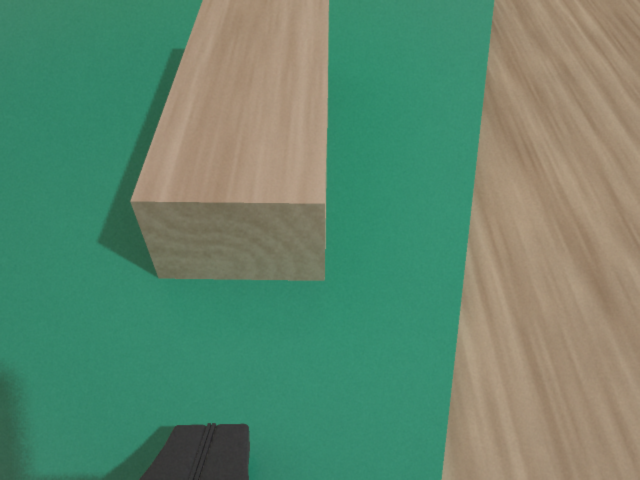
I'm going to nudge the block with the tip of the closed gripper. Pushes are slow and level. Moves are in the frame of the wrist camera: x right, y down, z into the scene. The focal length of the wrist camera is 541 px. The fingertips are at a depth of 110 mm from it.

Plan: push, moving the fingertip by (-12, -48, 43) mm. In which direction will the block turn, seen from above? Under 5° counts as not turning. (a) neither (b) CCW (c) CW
c

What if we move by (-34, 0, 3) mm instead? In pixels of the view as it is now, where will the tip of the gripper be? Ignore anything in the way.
(50, 430)
